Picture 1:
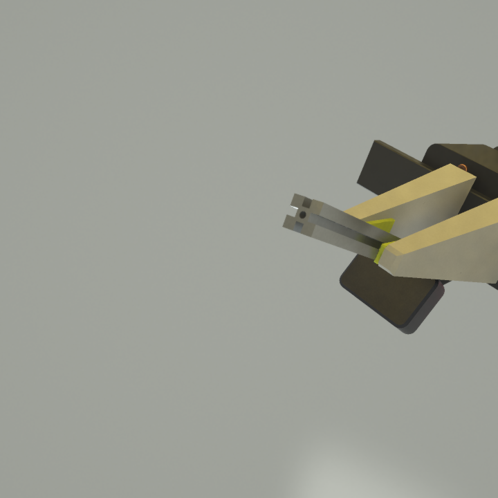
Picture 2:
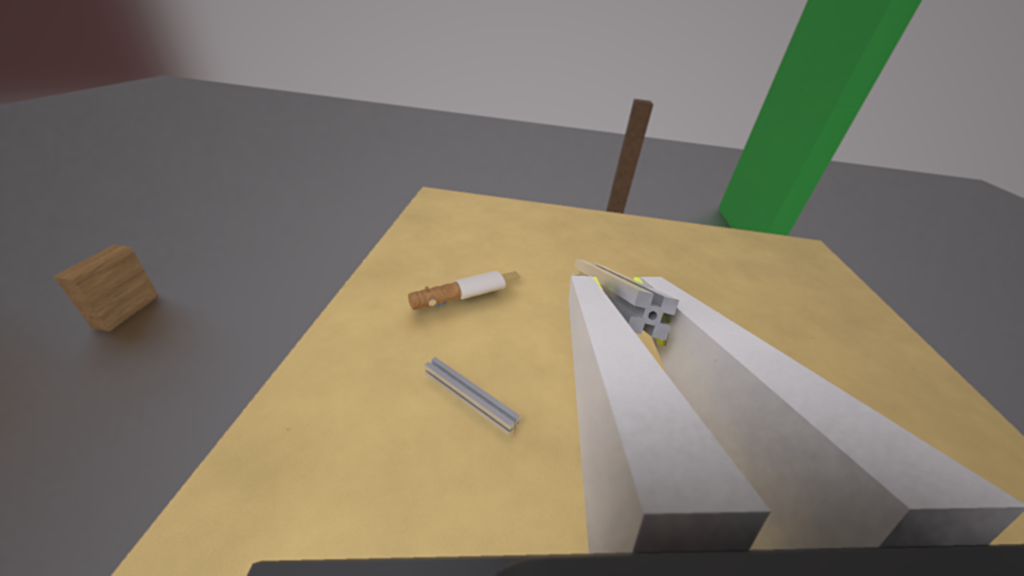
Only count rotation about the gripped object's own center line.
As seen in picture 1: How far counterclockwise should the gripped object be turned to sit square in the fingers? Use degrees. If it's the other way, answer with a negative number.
-13
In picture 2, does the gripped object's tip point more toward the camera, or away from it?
away
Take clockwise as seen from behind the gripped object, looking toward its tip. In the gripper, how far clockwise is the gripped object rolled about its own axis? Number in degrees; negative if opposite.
13
